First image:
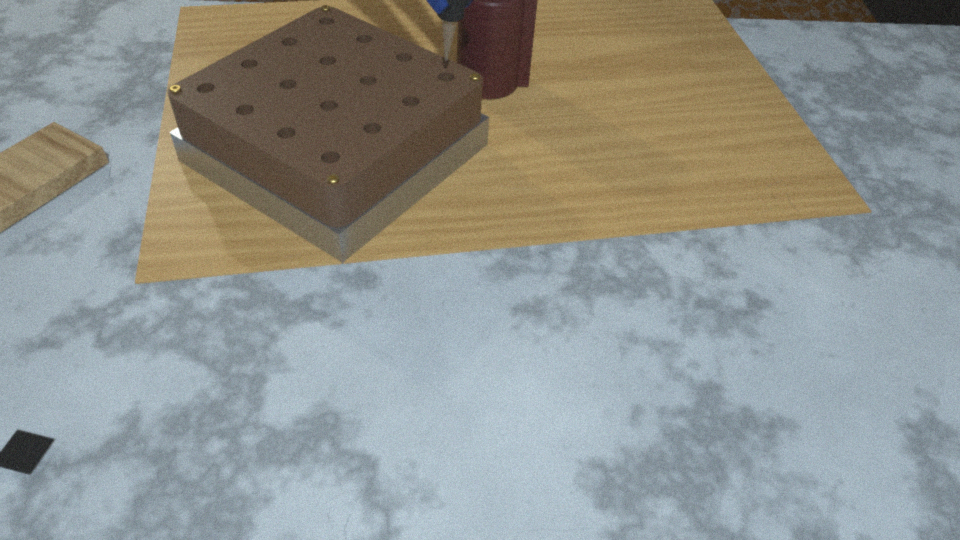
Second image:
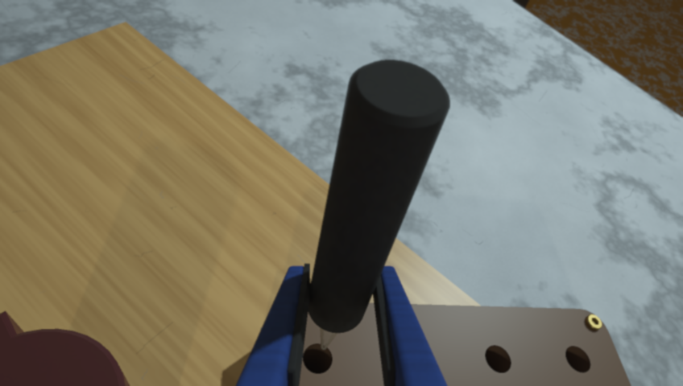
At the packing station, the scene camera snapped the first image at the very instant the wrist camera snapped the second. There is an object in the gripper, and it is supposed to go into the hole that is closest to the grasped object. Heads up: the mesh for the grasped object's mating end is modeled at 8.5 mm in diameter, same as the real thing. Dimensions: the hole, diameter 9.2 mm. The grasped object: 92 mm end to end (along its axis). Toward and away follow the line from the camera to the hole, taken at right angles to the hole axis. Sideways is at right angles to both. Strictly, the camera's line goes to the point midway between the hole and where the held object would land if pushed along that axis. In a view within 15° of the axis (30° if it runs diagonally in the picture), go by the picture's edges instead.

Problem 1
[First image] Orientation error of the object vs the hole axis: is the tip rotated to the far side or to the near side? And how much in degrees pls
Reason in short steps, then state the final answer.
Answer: Tip at (446, 59)
30 mm back along its center line: (450, 8)
If it were straight, that would be at (446, 8)
The difference has a component of 0.7 px to the far side
At about 0.98 px/mm, that's 0.7 / 0.98 = 0.7 mm
Its top leans asin(0.7 / 30) = 1° that way, so its tip points to the near side
So: Near side, 1°
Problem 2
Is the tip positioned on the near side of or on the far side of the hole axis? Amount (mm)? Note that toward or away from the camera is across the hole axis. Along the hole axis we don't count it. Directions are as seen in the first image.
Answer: Far side, 0.1 mm
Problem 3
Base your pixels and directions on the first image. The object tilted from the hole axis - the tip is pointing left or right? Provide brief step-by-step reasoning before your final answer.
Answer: Tip at (446, 59)
30 mm back along its center line: (450, 8)
If it were straight, that would be at (446, 8)
The difference has a component of 4.1 px right
At about 1.95 px/mm, that's 4.1 / 1.95 = 2.1 mm
Its top leans asin(2.1 / 30) = 4° that way, so its tip points left
So: Left
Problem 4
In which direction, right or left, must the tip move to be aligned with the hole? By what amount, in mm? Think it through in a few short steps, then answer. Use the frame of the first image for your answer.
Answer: Tip at (446, 59), hole at (445, 76)
Gap along the axis ≈ 10.6 mm
Pushed straight in, it lands at (445, 76)
Its miss has a component of 0.1 px left
Scale that way ≈ 1.81 px/mm
Offset = 0.1 / 1.81 = 0.1 mm
So: Right, 0.1 mm
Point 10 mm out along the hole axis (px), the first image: (446, 60)
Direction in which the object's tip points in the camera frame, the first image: [-0.11, 0.69, 0.71]
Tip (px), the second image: (323, 346)
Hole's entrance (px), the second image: (317, 358)
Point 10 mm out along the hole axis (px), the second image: (323, 347)
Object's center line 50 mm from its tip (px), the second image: (351, 253)
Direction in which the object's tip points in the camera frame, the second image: [-0.14, 0.63, 0.76]
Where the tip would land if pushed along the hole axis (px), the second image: (317, 358)
